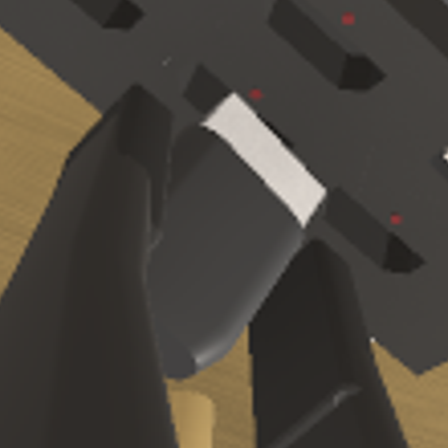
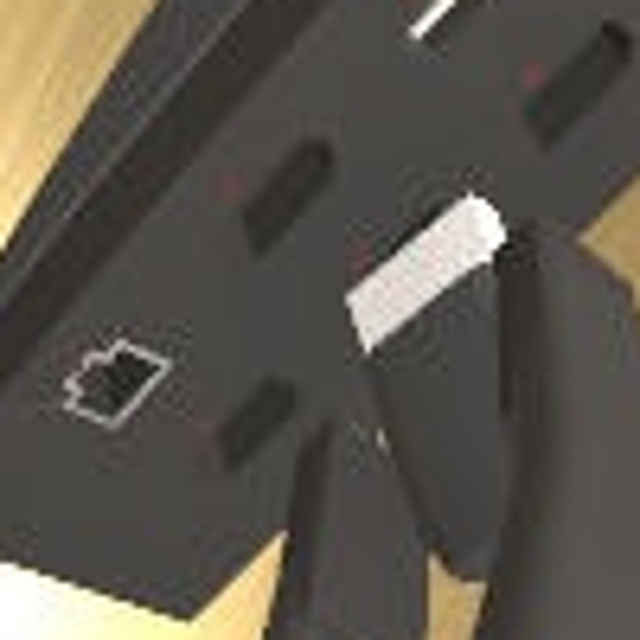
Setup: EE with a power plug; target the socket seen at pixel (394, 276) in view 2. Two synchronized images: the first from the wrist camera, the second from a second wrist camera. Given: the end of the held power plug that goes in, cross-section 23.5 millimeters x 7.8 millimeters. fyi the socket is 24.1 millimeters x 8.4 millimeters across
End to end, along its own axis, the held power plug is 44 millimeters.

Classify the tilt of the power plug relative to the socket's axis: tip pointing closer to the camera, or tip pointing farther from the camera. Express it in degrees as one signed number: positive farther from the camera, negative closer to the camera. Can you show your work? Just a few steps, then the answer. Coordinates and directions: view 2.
If it were straight, the power plug would be seen about 43° from end-on
It's seen about 56° from end-on
Its back end leans 56 - 43 = 13° farther from the camera, so its tip points closer to the camera
=> -13

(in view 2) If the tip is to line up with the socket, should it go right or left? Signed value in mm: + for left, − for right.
+5.1

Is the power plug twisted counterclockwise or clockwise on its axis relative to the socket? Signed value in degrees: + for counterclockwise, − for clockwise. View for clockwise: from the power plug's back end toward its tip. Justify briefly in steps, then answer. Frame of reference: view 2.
Across its tip, its midline runs from [365, 301] to [487, 201]
Matched to the socket, that would run from [365, 301] to [487, 201]
So it's rolled about 0°
=> 0

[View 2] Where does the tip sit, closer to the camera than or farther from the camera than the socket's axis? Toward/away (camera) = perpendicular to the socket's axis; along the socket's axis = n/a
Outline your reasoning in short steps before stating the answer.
View 2: tip at [424, 253], socket at [394, 276]
View 1: tip at [267, 150], socket at [230, 114]
Let g be the gap along the axis, d the offset away from view 2's camera, and s the offset to the right in view 2
s ≈ 5.1 mm
In view 2 it looks -1.4 mm out along the axis: 0.68 g + 0.73 d - 0.01 s = -1.4
In view 1 it looks 8.4 mm across the axis (right is positive): -0.78 d + 0.62 s = 8.4
Solving: g = 5.2 mm, d = -6.7 mm
=> closer
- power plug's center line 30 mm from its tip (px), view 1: [181, 261]
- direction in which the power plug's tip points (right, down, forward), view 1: [0.48, -0.55, 0.69]
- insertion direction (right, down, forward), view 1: [0.27, -0.57, 0.77]
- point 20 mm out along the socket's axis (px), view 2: [434, 372]
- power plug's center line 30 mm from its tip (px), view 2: [494, 439]
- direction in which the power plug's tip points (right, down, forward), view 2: [-0.30, -0.80, 0.52]
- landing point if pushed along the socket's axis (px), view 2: [414, 229]
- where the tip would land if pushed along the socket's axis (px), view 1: [274, 132]

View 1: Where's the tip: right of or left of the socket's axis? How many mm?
right, 8.4 mm

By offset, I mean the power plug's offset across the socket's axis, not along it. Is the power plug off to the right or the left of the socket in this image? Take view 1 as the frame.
The right

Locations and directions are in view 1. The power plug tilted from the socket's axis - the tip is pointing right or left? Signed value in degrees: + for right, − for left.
+12

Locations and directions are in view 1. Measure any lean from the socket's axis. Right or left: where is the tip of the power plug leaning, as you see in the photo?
right
